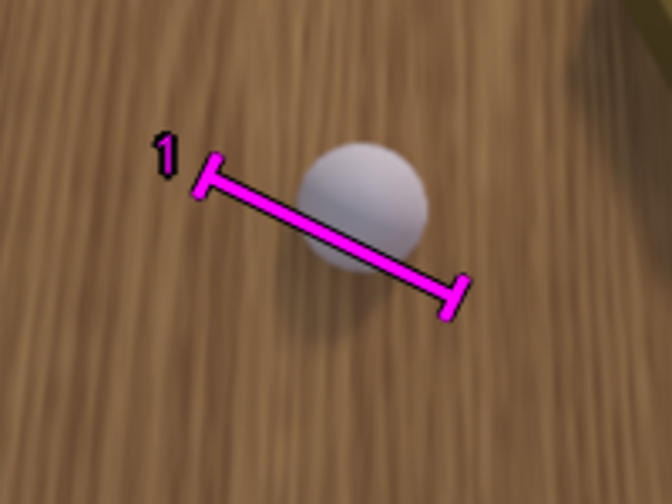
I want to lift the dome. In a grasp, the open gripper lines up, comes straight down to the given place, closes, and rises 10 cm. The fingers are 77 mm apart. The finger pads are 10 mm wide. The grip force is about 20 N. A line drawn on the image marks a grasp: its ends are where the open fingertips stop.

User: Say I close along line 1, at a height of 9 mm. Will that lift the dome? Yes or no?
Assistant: No
